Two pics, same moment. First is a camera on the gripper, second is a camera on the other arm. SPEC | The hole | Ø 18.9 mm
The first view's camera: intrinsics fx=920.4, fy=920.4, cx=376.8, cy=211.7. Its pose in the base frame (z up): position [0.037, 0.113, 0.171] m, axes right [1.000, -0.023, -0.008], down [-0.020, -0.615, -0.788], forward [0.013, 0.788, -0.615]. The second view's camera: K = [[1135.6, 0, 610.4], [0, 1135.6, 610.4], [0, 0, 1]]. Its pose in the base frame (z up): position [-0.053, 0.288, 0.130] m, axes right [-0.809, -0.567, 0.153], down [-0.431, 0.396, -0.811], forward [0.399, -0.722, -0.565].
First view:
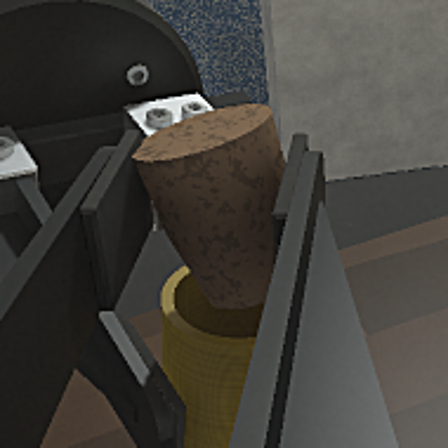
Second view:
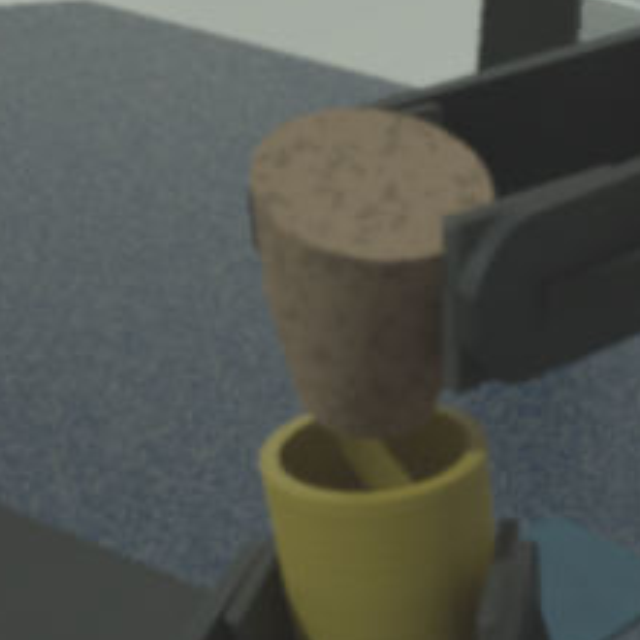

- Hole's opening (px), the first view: (237, 296)
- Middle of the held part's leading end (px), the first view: (255, 283)
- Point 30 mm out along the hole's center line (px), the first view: (245, 116)
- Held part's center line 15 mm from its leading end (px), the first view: (222, 189)
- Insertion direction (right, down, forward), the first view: [-0.12, 0.84, 0.53]
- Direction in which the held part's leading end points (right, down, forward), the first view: [0.25, 0.89, 0.38]
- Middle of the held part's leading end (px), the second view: (368, 386)
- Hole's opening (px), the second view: (375, 446)
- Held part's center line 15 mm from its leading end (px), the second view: (371, 265)
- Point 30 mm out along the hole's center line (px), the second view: (329, 124)
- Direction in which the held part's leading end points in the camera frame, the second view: [-0.19, 0.55, 0.81]
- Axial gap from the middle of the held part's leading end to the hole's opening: 4.7 mm
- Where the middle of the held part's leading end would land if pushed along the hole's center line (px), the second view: (374, 429)
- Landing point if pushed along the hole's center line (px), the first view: (253, 309)
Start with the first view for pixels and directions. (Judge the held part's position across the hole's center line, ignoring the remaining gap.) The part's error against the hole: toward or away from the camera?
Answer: Toward
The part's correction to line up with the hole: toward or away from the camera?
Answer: Away
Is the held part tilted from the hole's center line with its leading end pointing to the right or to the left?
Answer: Right
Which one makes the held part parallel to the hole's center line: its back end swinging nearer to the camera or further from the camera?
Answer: Nearer
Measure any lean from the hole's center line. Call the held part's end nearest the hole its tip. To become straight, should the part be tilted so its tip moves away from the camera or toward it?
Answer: It should be tilted so its tip moves away from the camera.
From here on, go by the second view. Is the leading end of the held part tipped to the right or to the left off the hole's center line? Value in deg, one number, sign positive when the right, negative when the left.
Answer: -7
